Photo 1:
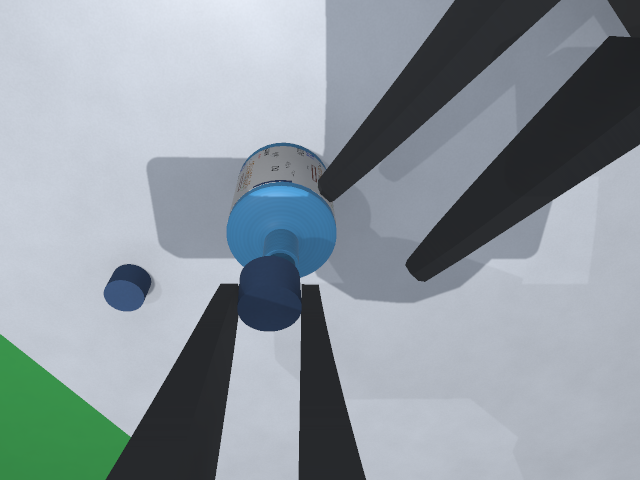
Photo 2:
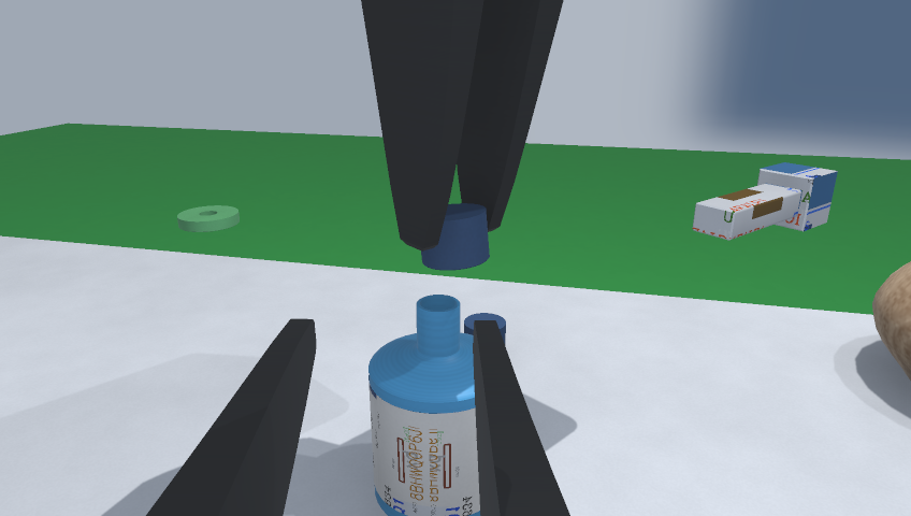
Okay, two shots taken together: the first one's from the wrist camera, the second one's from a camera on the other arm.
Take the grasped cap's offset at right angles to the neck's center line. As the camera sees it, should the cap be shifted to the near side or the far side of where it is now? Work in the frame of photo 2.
the far side
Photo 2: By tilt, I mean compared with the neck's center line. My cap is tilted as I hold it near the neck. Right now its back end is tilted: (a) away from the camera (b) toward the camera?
a
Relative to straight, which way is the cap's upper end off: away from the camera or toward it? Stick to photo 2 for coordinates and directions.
Its upper end is off away from the camera.
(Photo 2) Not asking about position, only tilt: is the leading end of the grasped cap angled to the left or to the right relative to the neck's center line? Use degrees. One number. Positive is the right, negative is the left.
+5
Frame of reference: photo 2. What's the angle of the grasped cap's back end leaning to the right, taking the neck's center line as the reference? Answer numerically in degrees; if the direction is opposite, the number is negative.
-5
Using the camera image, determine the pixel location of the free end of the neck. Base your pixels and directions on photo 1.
(280, 265)
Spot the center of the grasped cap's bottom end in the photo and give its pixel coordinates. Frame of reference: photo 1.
(270, 278)
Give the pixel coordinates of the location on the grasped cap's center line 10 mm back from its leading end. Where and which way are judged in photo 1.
(269, 303)
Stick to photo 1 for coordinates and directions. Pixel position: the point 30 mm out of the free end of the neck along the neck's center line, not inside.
(277, 330)
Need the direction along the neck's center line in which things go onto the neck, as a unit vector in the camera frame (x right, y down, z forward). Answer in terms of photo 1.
[-0.04, -0.51, 0.86]
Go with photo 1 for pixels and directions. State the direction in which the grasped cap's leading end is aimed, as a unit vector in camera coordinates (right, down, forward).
[-0.08, -0.59, 0.80]
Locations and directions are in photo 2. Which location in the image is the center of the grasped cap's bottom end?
(456, 259)
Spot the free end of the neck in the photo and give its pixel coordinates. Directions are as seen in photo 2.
(438, 302)
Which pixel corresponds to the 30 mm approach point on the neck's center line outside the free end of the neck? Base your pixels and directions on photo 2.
(437, 190)
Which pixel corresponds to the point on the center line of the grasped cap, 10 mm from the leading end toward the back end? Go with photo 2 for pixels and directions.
(452, 221)
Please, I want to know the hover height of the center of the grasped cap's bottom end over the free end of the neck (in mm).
12.5
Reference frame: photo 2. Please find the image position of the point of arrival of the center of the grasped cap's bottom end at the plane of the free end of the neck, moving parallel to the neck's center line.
(455, 304)
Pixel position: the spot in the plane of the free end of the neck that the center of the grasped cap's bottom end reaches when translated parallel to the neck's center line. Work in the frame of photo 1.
(271, 254)
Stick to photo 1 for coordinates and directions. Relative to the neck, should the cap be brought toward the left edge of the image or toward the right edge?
It should be brought toward the right edge.
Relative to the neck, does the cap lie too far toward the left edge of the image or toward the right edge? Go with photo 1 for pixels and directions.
It lies too far toward the left edge.
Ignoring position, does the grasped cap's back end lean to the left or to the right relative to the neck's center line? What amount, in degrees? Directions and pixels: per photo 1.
3 degrees right
